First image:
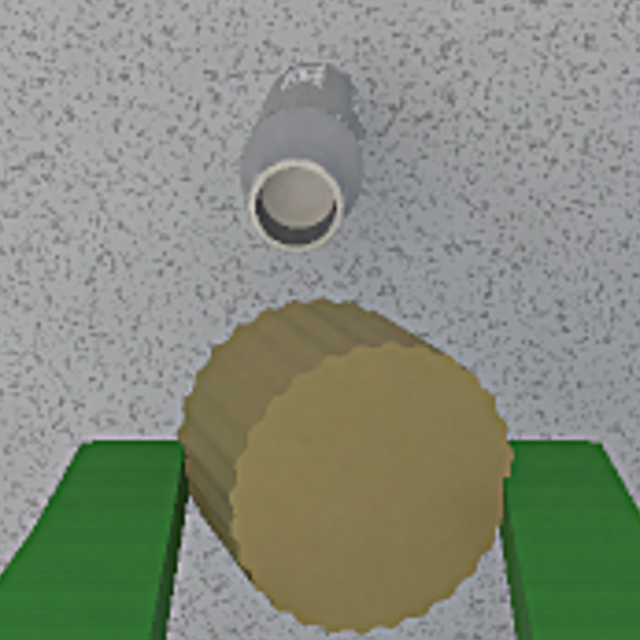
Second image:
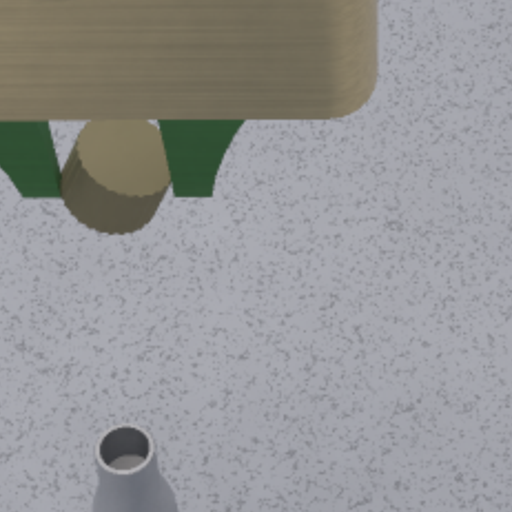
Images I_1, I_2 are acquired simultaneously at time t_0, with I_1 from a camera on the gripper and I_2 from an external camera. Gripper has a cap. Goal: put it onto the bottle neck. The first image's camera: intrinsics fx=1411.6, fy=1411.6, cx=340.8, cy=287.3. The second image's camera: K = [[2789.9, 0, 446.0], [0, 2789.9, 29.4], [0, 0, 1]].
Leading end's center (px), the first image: (309, 430)
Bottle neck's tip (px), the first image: (295, 206)
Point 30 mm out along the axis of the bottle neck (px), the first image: (285, 261)
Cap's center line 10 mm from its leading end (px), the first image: (362, 478)
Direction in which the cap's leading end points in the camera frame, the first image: [-0.36, -0.21, 0.91]
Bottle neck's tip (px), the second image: (124, 448)
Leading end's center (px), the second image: (108, 192)
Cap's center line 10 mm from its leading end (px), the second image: (123, 161)
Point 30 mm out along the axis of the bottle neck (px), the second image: (112, 370)
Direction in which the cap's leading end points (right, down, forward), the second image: [-0.37, 0.62, 0.70]
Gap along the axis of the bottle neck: 88 mm
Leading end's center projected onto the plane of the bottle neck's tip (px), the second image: (144, 441)
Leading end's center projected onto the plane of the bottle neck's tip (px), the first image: (327, 193)
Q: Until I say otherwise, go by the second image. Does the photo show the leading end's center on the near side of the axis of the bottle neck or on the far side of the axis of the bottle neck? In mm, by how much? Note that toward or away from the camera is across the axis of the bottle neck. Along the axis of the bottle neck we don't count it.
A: Far side, 1 mm
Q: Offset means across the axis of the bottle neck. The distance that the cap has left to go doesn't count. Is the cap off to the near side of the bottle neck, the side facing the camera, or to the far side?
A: far
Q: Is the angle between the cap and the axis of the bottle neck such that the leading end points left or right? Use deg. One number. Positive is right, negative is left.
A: -21.1
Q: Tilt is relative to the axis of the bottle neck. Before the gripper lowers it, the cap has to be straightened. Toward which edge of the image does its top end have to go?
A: Left
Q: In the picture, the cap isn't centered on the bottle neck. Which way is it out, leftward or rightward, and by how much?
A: Rightward, 4 mm
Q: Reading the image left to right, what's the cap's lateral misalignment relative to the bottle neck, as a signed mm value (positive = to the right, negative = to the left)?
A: +4 mm
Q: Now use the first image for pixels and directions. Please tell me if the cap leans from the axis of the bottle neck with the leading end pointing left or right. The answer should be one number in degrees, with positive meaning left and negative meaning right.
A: 21.2
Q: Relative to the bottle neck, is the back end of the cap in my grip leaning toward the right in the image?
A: Yes
